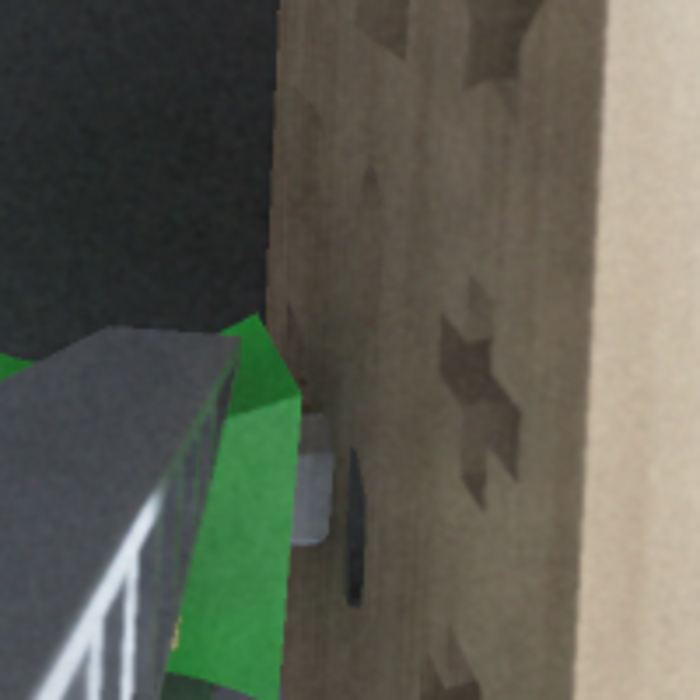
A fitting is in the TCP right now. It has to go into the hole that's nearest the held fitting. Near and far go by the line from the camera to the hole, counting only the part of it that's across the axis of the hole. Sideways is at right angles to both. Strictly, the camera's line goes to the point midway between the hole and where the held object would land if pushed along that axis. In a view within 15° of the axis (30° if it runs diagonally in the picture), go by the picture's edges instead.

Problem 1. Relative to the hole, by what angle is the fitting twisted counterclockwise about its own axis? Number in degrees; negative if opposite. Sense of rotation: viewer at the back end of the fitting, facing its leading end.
+3.8

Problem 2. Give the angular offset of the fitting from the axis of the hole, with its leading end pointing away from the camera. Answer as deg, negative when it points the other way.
+2.1

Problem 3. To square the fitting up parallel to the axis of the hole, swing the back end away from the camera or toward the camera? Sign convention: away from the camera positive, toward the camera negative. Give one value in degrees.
+2.1

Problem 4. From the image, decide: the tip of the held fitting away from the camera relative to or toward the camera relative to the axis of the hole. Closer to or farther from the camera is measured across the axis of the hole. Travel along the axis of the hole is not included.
away
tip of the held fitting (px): (326, 485)
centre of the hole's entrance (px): (355, 535)
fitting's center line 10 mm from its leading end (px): (238, 495)
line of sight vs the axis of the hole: 75.3°

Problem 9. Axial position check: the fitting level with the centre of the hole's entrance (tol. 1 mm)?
yes
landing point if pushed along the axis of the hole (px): (335, 484)
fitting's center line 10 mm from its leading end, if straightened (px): (237, 499)
